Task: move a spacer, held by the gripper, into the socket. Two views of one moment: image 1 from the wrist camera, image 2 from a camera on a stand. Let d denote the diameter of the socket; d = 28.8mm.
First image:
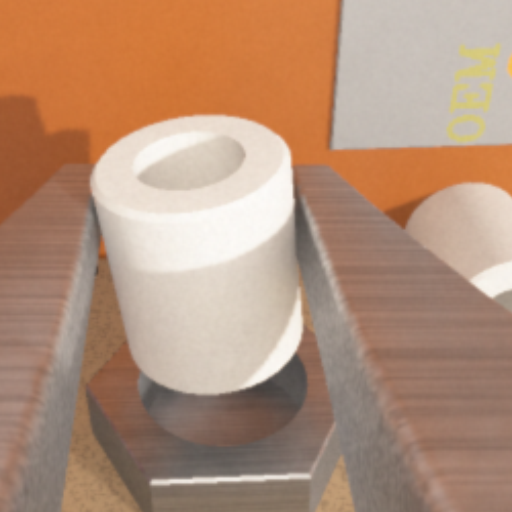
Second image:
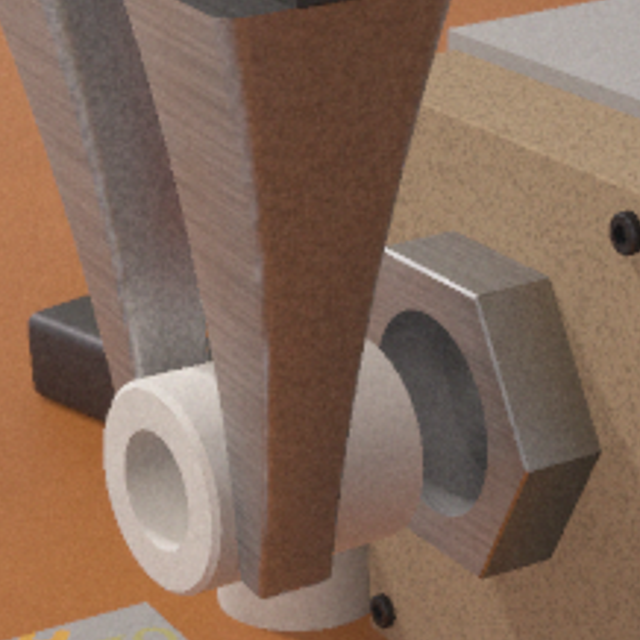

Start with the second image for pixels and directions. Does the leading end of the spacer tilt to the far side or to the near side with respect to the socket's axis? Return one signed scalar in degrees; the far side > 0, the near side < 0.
5
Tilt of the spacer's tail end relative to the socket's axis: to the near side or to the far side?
near side
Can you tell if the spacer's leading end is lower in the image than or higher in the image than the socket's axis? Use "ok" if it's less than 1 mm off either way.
ok
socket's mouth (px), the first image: [222, 378]
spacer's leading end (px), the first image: [214, 326]
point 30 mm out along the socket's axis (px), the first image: [217, 231]
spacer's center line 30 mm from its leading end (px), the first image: [190, 169]
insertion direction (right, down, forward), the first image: [0.05, 0.87, 0.49]
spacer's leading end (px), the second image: [360, 434]
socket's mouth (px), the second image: [430, 413]
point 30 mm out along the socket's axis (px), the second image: [234, 465]
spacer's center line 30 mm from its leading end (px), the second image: [167, 487]
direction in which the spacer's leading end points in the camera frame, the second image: [0.83, -0.25, 0.50]
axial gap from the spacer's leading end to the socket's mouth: 11.5 mm
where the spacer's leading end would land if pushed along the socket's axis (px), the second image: [434, 415]
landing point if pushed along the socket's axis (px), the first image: [216, 379]
